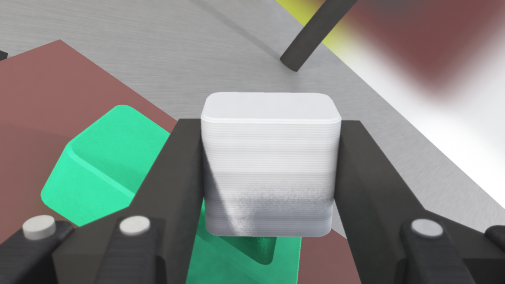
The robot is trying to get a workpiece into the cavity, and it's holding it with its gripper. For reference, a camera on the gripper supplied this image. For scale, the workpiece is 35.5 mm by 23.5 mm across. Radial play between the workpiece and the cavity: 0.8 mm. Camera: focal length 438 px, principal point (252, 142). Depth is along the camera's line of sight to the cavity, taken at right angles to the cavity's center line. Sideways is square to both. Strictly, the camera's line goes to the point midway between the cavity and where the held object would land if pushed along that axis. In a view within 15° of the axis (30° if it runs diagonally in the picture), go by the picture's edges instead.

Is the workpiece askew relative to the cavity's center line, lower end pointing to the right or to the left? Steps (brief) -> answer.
Lower end at (267, 214)
30 mm back along its center line: (269, 120)
If it were straight, that would be at (331, 144)
The difference has a component of 61.6 px to the left
At about 3.7 px/mm, that's 61.6 / 3.7 = 16.6 mm
Its upper end leans asin(16.6 / 30) = 34° that way, so its lower end points to the right
Final answer: Right
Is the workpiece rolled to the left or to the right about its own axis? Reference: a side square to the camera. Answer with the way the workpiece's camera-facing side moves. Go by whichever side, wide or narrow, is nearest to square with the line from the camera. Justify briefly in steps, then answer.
Across its lower end, its midline runs from (210, 214) to (323, 215)
Square to the camera, that would run from (210, 213) to (324, 216)
So it's rolled about 2° to the right
Final answer: Right
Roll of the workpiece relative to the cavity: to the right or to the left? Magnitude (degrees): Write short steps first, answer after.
Across its lower end, its midline runs from (210, 214) to (323, 215)
Matched to the cavity, that would run from (212, 209) to (324, 220)
So it's rolled about 8° to the right
Final answer: Right, 8°
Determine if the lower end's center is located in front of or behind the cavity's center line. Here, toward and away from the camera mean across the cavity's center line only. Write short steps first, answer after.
Lower end at (267, 214), cavity at (228, 212)
Gap along the axis ≈ 10.3 mm
Pushed straight in, it lands at (247, 236)
Its miss has a component of 4.1 px toward the viewer
Scale that way ≈ 1.84 px/mm
Offset = 4.1 / 1.84 = 2.2 mm
Final answer: In front
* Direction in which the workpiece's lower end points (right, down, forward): [-0.01, 0.92, 0.40]
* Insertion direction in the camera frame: [-0.56, 0.71, 0.43]
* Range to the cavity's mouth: 14.0 cm
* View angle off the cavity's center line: 56°
